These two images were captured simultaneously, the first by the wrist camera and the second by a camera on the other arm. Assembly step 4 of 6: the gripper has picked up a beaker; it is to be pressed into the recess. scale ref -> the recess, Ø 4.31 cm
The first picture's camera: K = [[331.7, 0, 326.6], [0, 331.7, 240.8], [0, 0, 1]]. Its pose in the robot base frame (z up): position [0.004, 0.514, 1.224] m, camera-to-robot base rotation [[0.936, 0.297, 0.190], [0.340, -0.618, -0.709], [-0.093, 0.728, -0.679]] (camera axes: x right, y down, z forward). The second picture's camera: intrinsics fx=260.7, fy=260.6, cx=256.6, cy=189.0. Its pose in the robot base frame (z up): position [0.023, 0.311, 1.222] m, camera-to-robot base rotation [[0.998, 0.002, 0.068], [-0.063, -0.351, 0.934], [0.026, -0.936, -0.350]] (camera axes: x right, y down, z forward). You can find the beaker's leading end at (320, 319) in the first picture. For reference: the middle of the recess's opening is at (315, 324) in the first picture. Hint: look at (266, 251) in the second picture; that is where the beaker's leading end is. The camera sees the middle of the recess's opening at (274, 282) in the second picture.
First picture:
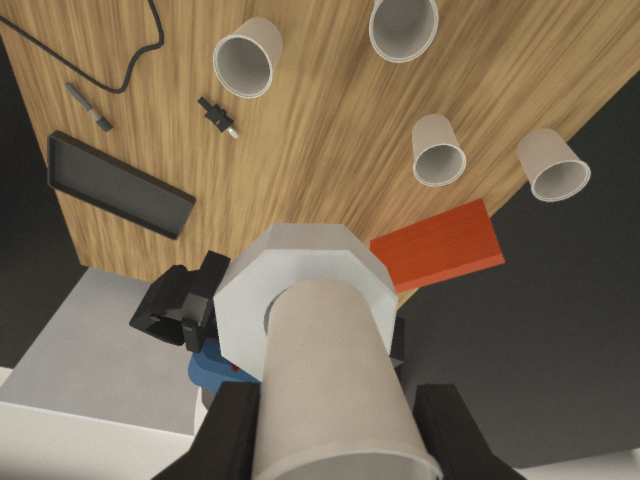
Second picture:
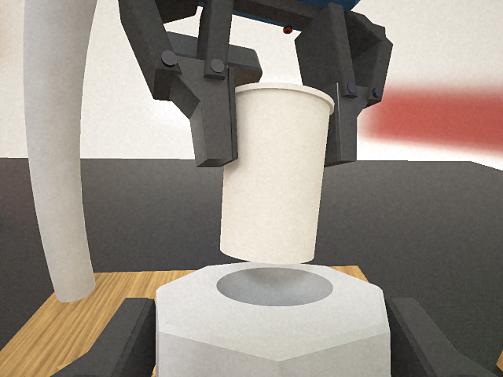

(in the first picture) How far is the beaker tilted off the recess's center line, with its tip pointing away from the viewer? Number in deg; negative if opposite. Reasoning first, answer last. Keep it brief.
If it were straight, the beaker would be seen about 39° from end-on
It's seen about 42° from end-on
Its back end leans 42 - 39 = 3° away from the viewer, so its tip points toward the viewer
Final answer: -3
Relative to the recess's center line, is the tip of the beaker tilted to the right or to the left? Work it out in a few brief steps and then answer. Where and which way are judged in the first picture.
Tip at (320, 319)
50 mm back along its center line: (338, 455)
If it were straight, that would be at (325, 451)
The difference has a component of 13.4 px to the right
At about 4.0 px/mm, that's 13.4 / 4.0 = 3.4 mm
Its back end leans asin(3.4 / 50) = 4° that way, so its tip points to the left
Final answer: Left
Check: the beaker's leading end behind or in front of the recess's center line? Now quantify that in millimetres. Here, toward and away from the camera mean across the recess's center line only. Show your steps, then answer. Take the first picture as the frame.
The first picture: tip at (320, 319), recess at (315, 324)
The second picture: tip at (266, 251), recess at (274, 282)
Let g be the gap along the axis, d the offset away from the first picture's camera, and s the offset to the right in the first picture
s ≈ 2.2 mm
In the first picture it looks -1.7 mm out along the axis: 0.64 g + 0.76 d - 0.01 s = -1.7
In the second picture it looks 12.4 mm out along the axis: 0.95 g - 0.27 d + 0.15 s = 12.4
Solving: g = 9.7 mm, d = -10.4 mm
Final answer: In front, 10.4 mm
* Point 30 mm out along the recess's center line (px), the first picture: (315, 382)
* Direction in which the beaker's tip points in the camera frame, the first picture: [-0.11, -0.48, 0.87]
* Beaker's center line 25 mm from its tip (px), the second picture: (271, 191)
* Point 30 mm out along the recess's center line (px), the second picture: (273, 203)
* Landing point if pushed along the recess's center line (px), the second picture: (266, 274)
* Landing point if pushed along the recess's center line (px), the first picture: (319, 304)
